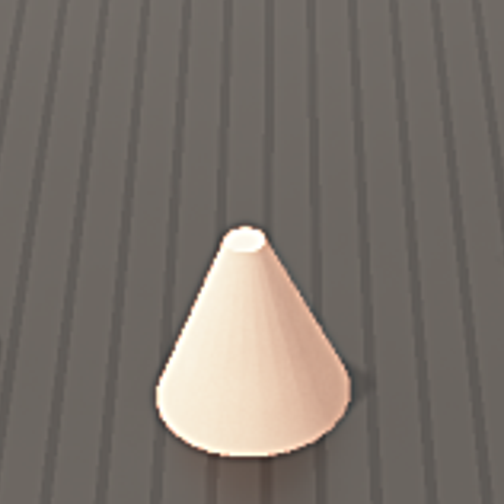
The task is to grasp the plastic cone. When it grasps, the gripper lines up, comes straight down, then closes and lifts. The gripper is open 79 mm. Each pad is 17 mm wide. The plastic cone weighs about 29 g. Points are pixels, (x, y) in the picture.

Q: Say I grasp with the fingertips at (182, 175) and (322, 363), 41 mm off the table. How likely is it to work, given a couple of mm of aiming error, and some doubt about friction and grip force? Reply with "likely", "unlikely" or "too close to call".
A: likely
